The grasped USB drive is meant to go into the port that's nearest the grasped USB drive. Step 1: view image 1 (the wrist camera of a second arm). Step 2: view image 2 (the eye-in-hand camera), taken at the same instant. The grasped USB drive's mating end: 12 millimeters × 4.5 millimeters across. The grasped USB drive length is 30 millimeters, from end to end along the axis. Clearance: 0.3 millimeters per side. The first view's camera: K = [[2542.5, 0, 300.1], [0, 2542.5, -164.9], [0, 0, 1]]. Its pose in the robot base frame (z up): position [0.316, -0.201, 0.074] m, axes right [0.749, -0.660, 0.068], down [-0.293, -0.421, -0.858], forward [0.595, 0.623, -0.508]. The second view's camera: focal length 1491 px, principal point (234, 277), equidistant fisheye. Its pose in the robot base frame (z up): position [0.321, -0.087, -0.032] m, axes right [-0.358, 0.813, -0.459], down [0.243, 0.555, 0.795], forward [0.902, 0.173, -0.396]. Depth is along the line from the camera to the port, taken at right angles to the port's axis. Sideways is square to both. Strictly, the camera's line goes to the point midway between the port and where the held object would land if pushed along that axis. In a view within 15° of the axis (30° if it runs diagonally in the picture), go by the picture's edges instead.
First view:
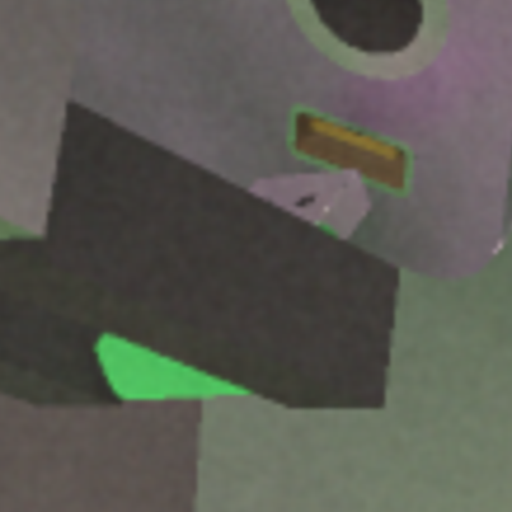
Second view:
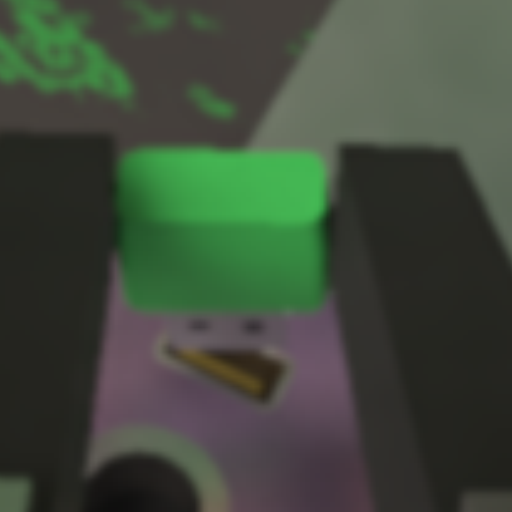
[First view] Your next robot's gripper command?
Tilt the grasped USB drive's tail end 2 deg left and 3 deg farther from the camera, pivoting on its tip. Turn it 26 deg clockwise, as seen from its tail end. Then slide it straight in.
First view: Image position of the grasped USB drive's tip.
(314, 191)
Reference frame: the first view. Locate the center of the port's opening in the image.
(350, 150)
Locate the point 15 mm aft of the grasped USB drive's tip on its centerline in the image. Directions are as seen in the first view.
(250, 274)
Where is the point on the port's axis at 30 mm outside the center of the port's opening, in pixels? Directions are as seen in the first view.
(205, 316)
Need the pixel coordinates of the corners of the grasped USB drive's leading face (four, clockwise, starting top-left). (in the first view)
(256, 177), (358, 167), (373, 206), (271, 215)
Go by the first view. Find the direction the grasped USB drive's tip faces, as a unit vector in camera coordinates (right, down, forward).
[0.41, -0.42, 0.81]
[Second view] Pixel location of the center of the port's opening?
(225, 359)
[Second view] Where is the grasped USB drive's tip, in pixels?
(228, 329)
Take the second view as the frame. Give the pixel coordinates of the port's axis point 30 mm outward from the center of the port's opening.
(239, 231)
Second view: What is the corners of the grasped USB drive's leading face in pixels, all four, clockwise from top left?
(170, 308), (288, 309), (288, 350), (168, 349)
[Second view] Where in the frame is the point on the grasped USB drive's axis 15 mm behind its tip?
(225, 264)
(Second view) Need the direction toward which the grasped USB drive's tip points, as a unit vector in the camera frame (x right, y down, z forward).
[0.02, 0.43, 0.90]
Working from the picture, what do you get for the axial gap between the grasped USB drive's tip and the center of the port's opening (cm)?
0.79
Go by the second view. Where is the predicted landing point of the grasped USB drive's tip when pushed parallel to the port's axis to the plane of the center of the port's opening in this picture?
(225, 358)
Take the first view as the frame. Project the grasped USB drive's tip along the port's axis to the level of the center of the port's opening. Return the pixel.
(350, 150)
